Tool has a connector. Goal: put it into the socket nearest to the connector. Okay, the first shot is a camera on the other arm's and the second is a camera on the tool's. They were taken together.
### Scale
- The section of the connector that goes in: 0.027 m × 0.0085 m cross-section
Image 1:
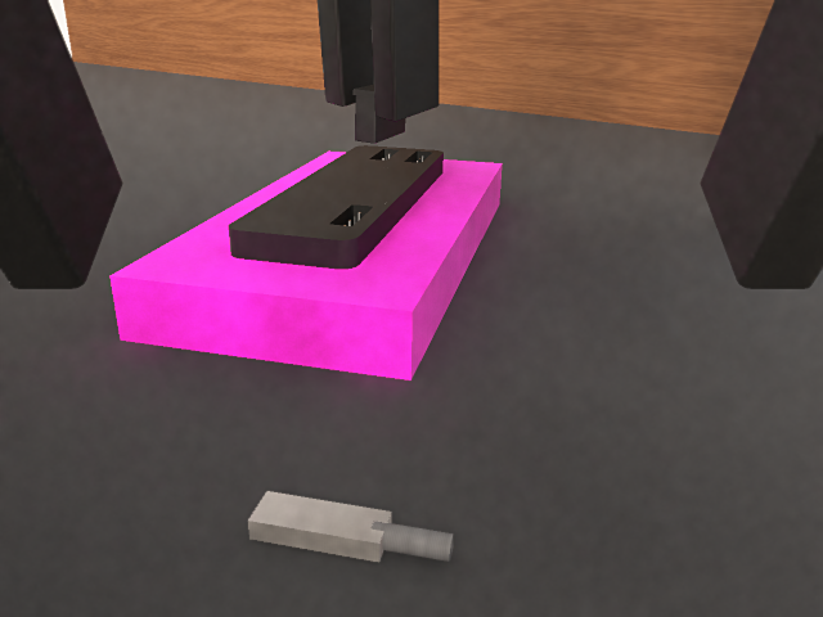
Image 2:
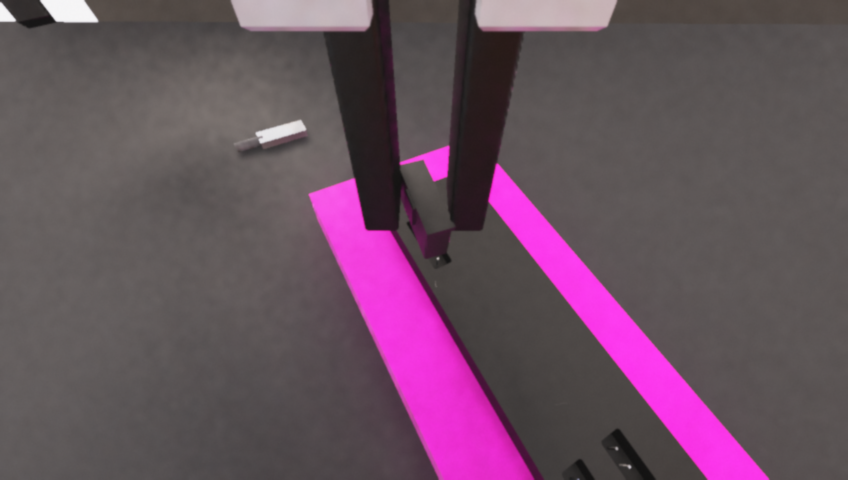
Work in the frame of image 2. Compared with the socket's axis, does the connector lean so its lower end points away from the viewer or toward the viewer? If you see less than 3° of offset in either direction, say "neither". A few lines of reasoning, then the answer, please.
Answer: If it were straight, the connector would be seen about 34° from end-on
It's seen about 33° from end-on
Its rear end leans 34 - 33 = 1° toward the viewer, so its lower end points away from the viewer
So: neither
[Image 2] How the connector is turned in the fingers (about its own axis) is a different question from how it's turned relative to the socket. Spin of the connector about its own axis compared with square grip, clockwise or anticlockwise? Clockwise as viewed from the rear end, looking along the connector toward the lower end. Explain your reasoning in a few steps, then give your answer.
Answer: Across its lower end, its midline runs from [412, 228] to [434, 222]
Square in the fingers, that would run from [411, 224] to [434, 225]
So it's rolled about 20° anticlockwise
So: Anticlockwise
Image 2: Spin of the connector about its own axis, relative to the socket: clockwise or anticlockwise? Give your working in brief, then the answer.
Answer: Across its lower end, its midline runs from [412, 228] to [434, 222]
Matched to the socket, that would run from [412, 229] to [433, 220]
So it's rolled about 9° clockwise
So: Clockwise
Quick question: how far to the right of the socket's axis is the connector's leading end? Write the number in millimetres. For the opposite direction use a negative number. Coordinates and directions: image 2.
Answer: -3.2
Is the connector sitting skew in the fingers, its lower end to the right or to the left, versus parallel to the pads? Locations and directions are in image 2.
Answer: Left
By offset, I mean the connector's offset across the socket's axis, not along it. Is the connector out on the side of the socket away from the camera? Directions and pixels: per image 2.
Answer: No
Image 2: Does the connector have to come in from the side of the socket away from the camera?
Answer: No
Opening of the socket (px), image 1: [352, 214]
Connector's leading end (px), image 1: [380, 136]
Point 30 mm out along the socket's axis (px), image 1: [351, 135]
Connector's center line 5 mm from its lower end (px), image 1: [381, 122]
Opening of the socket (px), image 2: [428, 241]
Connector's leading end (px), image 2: [423, 225]
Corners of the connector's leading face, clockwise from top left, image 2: [400, 199], [421, 194], [447, 253], [424, 260]
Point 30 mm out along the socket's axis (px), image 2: [435, 200]
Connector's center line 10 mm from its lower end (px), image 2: [424, 209]
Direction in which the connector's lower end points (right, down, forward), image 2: [-0.04, 0.50, 0.86]
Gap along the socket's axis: 29.1 mm
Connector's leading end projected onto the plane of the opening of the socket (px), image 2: [418, 261]
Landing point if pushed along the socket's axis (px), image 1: [380, 212]
